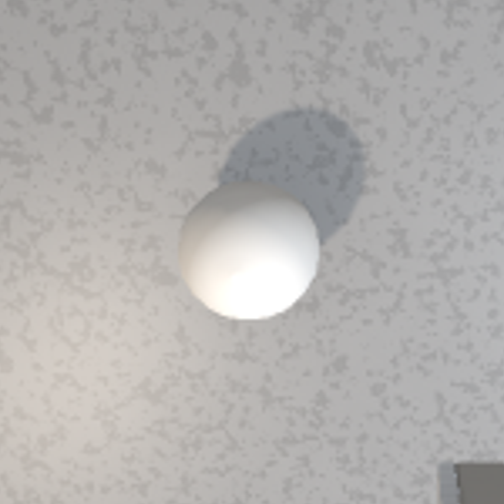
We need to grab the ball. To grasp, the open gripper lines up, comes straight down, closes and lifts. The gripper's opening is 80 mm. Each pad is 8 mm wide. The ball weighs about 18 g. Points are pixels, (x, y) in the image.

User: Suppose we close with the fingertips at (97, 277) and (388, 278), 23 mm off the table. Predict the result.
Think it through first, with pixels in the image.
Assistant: Way in: clear.
The fingers overlap it by 16 mm from their tips.
Width at the pads: 36 mm
Once gripped, the pads press on it about 15° from head-on.
Weight: about 18 g
Center of mass: (249, 249), 7 mm horizontally from the middle of where it's gripped
The pads can hold that.
Answer: It's held firmly, and lifts cleanly.
